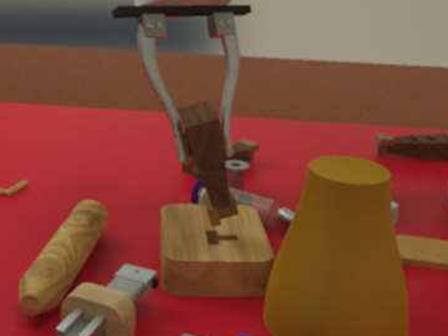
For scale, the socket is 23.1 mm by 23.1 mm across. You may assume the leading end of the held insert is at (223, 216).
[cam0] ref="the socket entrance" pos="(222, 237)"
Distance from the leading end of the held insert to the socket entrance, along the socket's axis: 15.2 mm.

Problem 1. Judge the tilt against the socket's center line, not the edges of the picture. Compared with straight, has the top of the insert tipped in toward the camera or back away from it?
It has tipped 8 degrees in toward the camera.

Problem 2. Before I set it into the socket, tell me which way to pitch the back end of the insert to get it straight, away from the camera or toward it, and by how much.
Away from the camera by 8°

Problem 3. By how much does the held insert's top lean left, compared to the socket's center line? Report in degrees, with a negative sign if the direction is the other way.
15

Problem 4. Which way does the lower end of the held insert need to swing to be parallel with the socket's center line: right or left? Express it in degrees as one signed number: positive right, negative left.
-15

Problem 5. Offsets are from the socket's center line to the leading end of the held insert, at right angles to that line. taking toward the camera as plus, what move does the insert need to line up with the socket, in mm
+4.3 mm

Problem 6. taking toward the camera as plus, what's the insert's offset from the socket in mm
-4.3 mm
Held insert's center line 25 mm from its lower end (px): (216, 187)
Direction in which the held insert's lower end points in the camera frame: [0.24, 0.92, 0.32]
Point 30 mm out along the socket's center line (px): (224, 199)
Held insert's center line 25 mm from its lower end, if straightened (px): (225, 184)
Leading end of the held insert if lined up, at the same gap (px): (223, 218)
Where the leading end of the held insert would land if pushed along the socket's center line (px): (222, 234)
